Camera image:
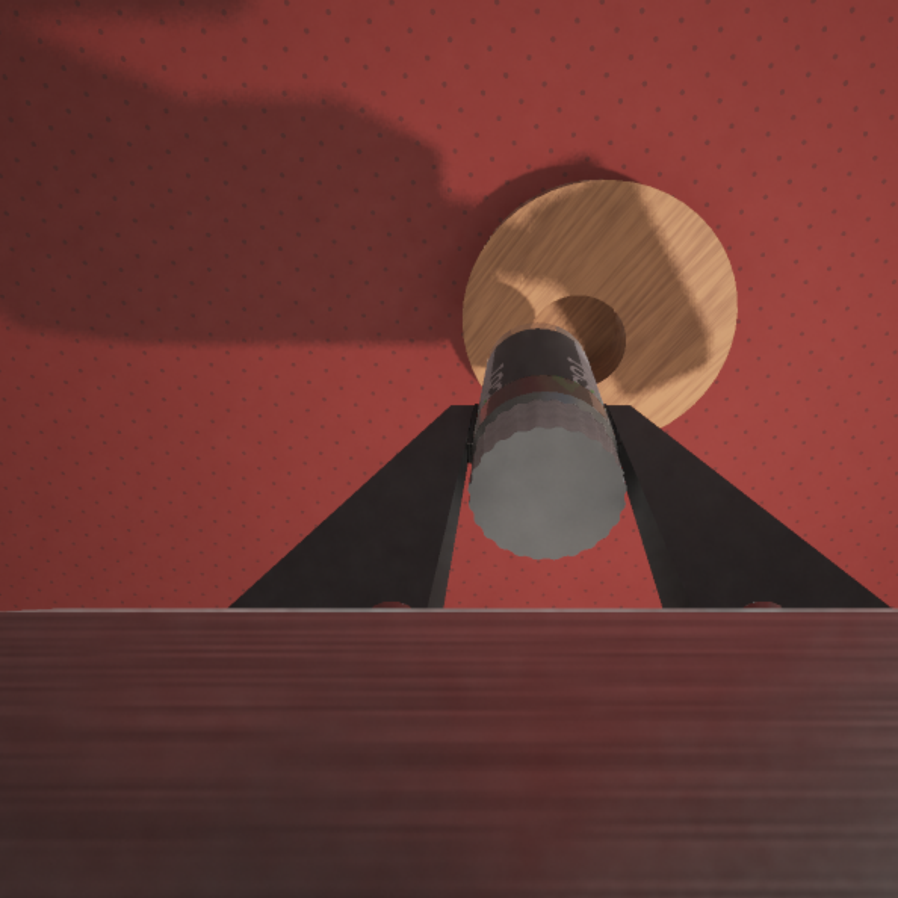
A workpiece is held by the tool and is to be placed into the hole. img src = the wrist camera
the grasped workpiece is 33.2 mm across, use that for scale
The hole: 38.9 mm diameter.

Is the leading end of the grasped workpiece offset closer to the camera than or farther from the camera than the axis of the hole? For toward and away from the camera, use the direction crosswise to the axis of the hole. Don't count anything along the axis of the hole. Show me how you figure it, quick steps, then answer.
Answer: Leading end at (537, 369), hole at (576, 343)
Gap along the axis ≈ 33.3 mm
Pushed straight in, it lands at (534, 338)
Its miss has a component of 13.7 px closer to the camera
Scale that way ≈ 2.41 px/mm
Offset = 13.7 / 2.41 = 5.7 mm
So: closer
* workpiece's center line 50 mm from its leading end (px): (543, 447)
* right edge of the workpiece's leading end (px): (580, 360)
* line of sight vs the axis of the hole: 20°
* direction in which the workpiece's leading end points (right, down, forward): [0.00, -0.35, 0.94]
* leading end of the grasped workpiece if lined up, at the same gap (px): (586, 375)
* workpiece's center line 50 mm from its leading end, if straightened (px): (542, 447)
